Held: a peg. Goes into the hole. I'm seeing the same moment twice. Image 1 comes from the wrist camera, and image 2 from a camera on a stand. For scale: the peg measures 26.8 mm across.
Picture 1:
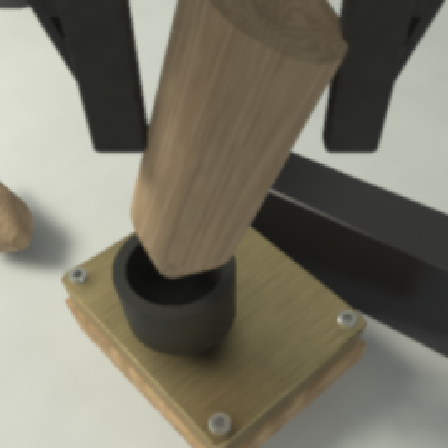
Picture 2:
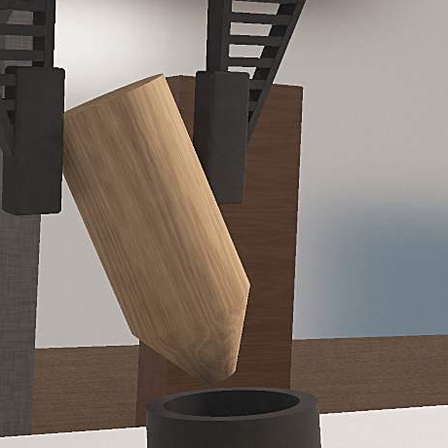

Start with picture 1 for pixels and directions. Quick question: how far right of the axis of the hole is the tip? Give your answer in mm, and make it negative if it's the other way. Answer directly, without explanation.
-1.2

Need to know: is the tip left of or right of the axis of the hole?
Left

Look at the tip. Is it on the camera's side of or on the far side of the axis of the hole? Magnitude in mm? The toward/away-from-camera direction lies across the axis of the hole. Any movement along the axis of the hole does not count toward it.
Camera's side, 4.3 mm

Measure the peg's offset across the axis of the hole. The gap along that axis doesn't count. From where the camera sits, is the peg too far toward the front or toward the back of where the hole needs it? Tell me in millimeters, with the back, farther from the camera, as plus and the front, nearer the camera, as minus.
-4.3 mm

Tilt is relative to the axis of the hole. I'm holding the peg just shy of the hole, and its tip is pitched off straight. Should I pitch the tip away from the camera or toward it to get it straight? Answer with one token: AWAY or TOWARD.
TOWARD
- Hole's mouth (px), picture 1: (174, 266)
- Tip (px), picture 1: (169, 266)
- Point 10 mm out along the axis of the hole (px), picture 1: (169, 240)
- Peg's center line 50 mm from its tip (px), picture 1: (239, 85)
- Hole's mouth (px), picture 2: (231, 402)
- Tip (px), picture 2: (218, 375)
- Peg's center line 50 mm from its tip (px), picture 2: (127, 158)
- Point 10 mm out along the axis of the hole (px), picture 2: (228, 354)
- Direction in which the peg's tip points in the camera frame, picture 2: [0.38, 0.91, 0.13]
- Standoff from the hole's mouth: 5.1 mm
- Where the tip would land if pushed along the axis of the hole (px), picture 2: (220, 399)
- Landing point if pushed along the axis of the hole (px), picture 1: (172, 278)

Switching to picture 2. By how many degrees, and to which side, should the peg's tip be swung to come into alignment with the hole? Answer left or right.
19 degrees, left

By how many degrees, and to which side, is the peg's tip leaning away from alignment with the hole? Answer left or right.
19 degrees, right
